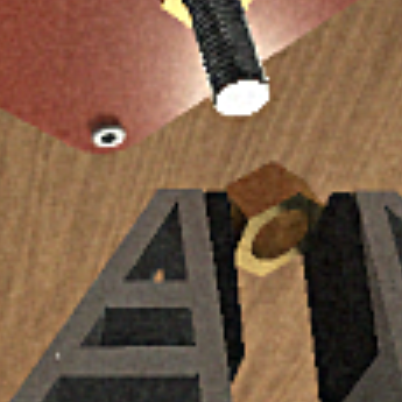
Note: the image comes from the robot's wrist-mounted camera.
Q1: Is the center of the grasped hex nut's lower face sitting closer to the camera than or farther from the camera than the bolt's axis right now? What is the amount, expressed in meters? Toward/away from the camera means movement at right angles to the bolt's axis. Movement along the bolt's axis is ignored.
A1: 0.0055 m farther
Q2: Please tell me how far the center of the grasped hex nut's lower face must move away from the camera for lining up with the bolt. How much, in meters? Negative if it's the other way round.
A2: -0.0055
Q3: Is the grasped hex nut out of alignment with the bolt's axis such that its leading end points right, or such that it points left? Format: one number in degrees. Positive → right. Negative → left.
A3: -19
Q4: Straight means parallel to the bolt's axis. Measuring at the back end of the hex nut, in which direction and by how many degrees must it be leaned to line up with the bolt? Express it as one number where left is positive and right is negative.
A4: +19°
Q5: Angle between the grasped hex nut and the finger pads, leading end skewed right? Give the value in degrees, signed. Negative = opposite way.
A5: -22
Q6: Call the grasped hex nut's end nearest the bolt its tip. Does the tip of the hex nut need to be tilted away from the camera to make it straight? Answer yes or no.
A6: no
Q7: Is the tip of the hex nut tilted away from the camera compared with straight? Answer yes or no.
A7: yes
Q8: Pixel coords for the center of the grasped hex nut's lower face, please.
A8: [253, 202]
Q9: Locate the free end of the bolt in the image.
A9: [242, 99]
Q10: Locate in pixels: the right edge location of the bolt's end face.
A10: [270, 91]
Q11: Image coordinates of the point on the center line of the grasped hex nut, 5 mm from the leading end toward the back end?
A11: [279, 235]
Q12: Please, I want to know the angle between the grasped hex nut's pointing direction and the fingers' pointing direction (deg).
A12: 27
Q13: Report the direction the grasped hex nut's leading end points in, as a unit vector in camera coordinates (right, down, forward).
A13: [-0.37, -0.66, 0.65]
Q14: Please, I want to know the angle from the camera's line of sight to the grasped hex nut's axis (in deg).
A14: 55
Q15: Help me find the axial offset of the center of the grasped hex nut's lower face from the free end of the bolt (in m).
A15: 0.0086
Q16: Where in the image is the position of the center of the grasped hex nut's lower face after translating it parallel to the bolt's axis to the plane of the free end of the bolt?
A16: [235, 134]
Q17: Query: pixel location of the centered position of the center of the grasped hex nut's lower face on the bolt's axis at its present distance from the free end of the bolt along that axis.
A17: [261, 168]
